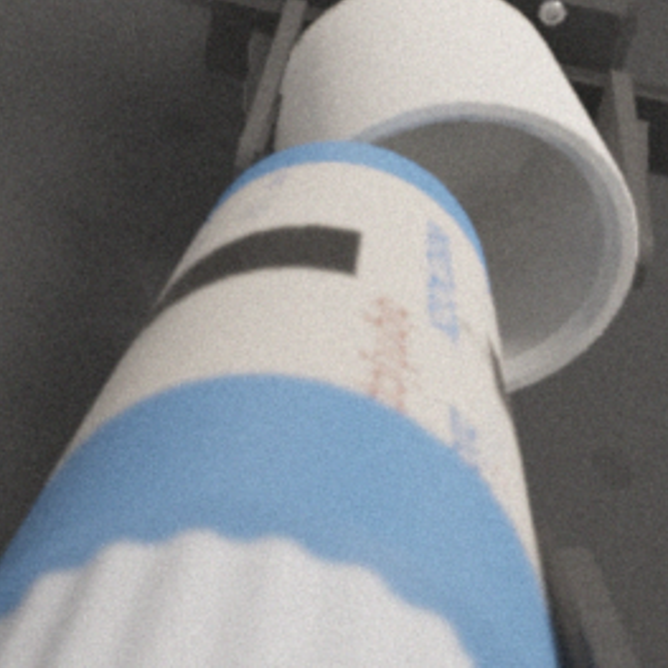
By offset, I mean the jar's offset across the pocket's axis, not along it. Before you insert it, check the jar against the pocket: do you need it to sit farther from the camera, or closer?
Farther

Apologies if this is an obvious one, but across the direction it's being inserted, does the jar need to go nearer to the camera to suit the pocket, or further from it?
further

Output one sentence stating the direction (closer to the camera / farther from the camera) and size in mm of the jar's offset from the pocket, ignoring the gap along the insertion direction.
The jar is 5 mm closer to the camera.

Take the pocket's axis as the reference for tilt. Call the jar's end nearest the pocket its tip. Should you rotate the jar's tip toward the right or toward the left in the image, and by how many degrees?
Toward the left, 5°

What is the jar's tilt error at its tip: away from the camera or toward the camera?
The tip is off by 17° away from the camera.

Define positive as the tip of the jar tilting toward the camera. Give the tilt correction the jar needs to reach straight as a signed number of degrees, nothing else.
17

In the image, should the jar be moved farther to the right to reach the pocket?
Yes

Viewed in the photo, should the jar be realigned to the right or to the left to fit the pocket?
Right

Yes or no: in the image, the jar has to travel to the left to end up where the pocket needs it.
No
